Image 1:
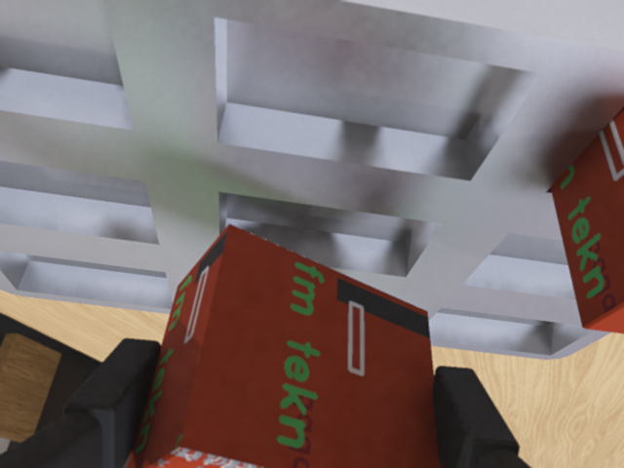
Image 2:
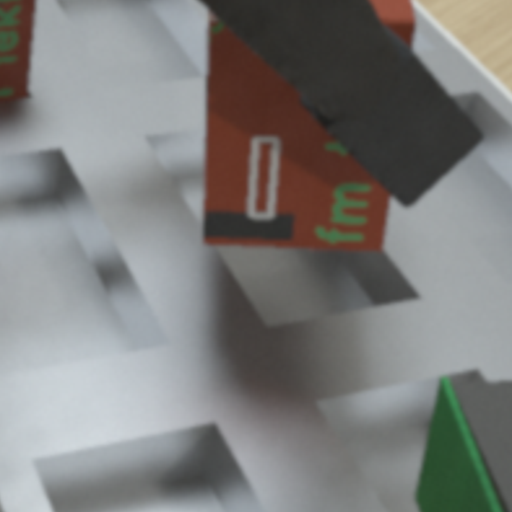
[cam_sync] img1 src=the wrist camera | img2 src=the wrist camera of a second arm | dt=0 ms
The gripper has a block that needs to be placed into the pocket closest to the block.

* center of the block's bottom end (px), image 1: [303, 297]
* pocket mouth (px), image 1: [322, 239]
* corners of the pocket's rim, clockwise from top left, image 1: [218, 191], [442, 223], [405, 277], [219, 252]
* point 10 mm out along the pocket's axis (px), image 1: [320, 272]
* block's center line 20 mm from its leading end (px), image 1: [297, 375]
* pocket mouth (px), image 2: [274, 212]
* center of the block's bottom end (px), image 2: [286, 144]
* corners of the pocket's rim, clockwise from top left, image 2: [144, 136], [280, 118], [422, 298], [267, 326]
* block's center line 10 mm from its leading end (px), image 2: [290, 98]
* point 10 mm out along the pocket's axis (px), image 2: [284, 169]
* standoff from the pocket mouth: 0.019 m
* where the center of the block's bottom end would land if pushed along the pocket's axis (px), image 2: [267, 228]
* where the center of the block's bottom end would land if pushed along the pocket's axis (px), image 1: [309, 230]

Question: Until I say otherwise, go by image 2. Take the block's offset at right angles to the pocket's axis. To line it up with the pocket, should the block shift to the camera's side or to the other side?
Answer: the other side

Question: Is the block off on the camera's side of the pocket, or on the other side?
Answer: the camera's side

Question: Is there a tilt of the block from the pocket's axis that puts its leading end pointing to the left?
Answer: no

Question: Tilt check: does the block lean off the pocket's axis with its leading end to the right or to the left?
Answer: right

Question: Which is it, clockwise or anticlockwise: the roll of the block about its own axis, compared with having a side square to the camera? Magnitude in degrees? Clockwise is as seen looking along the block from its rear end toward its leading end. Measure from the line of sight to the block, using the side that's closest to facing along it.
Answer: 4.7° anticlockwise

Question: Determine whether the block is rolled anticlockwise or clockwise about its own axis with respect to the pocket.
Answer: clockwise

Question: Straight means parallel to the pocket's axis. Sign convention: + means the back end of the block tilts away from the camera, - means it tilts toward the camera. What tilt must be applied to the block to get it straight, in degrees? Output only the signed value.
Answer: +4.8

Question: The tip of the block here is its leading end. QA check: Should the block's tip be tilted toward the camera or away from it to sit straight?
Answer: The tip should be tilted 4.8° toward the camera.

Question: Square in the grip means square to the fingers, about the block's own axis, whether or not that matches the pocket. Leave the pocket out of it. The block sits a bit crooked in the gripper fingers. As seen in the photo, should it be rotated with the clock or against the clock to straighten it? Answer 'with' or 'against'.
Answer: against

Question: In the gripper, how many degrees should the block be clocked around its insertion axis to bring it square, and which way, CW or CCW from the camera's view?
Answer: 29.6° CCW

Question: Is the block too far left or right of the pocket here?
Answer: left

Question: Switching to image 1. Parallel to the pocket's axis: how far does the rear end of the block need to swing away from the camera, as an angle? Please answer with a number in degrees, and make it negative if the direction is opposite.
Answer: +7.8

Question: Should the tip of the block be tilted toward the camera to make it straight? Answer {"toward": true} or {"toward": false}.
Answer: {"toward": true}
